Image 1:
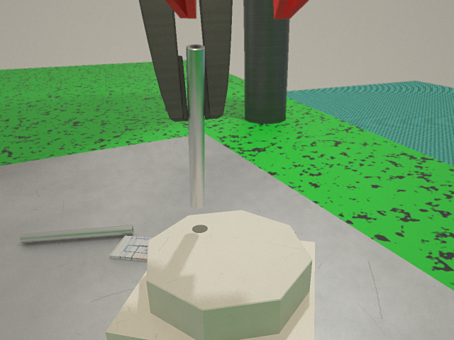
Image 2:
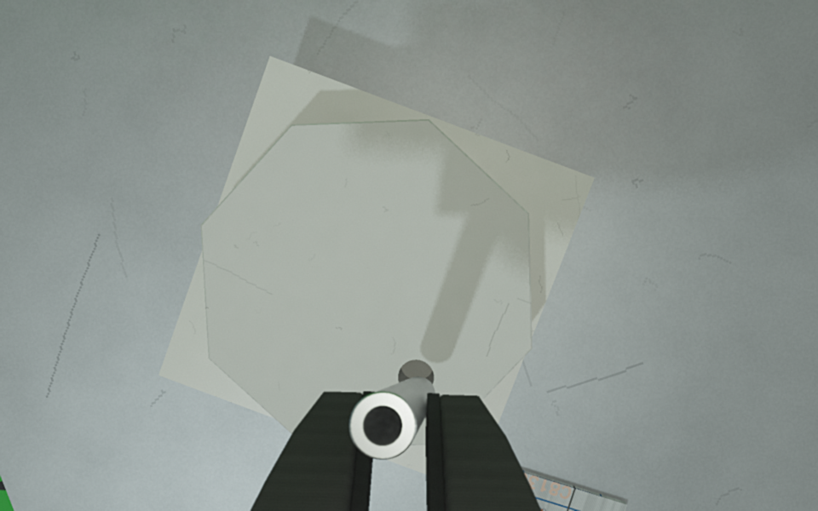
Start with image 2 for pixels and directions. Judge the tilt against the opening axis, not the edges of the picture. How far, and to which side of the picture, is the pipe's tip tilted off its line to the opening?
1.7° to the right

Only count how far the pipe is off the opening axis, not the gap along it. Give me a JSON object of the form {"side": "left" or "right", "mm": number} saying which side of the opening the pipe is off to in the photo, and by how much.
{"side": "right", "mm": 1}

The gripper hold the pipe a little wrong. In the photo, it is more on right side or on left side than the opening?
Right side

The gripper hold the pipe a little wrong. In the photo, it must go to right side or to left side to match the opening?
Left side

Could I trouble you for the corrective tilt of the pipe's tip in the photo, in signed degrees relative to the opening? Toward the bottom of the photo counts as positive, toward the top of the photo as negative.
-12.4°

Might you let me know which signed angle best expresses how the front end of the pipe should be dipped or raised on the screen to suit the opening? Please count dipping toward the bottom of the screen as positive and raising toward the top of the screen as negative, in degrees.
-12.4°

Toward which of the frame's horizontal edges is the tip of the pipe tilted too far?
Toward the bottom edge
